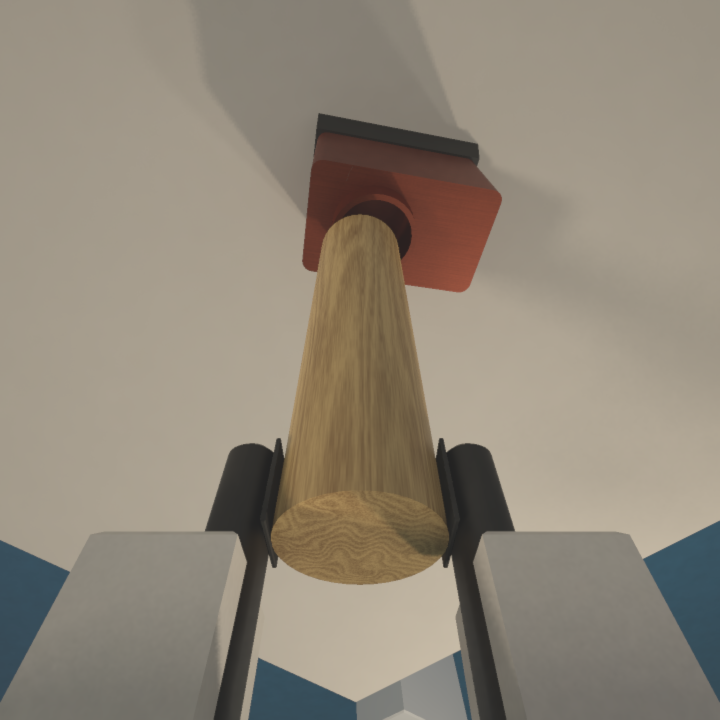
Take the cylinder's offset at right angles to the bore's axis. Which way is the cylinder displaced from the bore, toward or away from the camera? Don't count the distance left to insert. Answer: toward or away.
away
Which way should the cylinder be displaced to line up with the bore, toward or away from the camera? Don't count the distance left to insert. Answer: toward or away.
toward
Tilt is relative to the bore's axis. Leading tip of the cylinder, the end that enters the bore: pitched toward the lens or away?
Away
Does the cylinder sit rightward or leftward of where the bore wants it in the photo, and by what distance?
Leftward, 6 mm
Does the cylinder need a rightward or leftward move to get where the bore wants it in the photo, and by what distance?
Rightward, 6 mm
